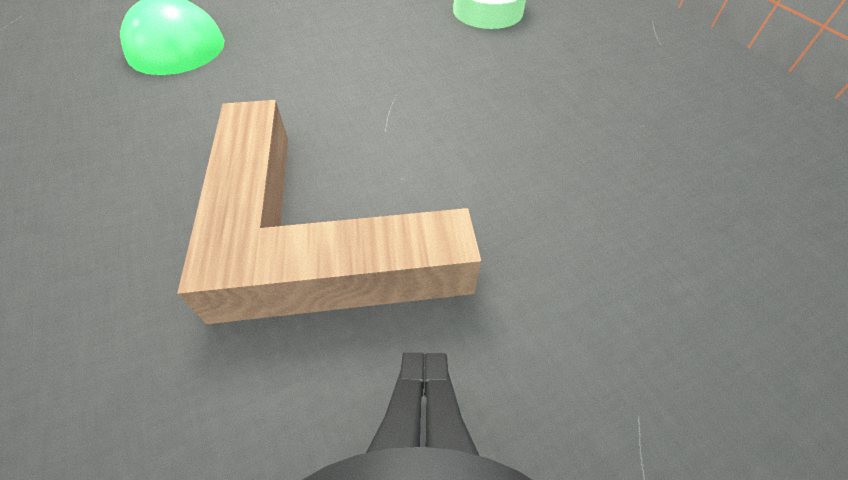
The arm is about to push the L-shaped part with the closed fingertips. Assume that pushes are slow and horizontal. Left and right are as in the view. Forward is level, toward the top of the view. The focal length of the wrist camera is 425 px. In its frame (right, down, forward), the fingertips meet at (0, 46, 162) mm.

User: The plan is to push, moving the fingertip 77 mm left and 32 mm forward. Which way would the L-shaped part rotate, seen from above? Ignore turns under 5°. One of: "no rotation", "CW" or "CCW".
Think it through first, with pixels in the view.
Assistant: The push goes from (424, 360) to (243, 286).
In the view, it goes mostly left.
The center of mass is at (296, 224).
The push's line passes below the center of mass.
Pushing left, below the center of mass, turns it clockwise.
Answer: CW
